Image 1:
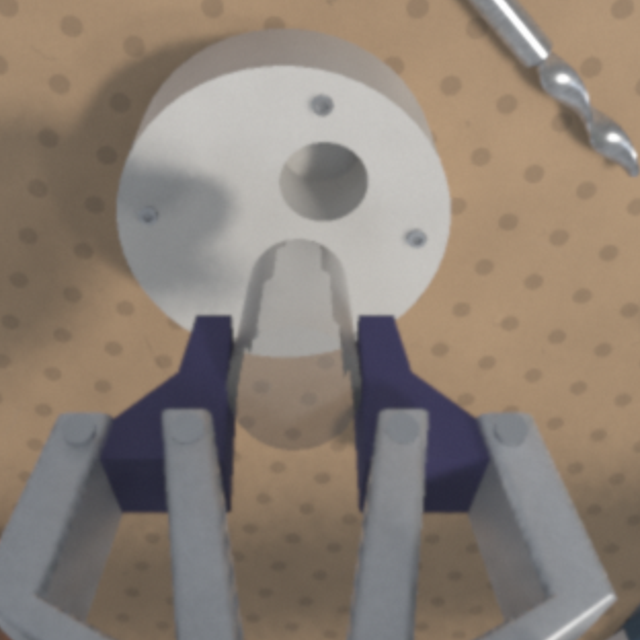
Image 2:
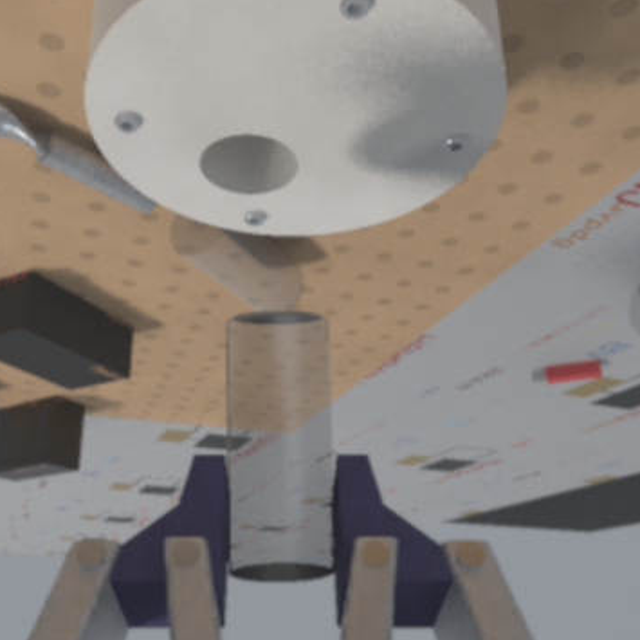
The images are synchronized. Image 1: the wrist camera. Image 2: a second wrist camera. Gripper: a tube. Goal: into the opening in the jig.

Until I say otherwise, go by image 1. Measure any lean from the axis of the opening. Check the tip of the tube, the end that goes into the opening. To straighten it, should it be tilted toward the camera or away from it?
Toward the camera
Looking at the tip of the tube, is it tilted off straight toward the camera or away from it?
Away
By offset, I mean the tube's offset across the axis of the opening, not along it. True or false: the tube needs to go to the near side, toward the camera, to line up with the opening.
True
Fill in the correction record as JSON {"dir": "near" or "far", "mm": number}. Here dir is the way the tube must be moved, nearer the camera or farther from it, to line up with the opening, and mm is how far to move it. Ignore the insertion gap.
{"dir": "near", "mm": 4}
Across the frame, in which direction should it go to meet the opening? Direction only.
right
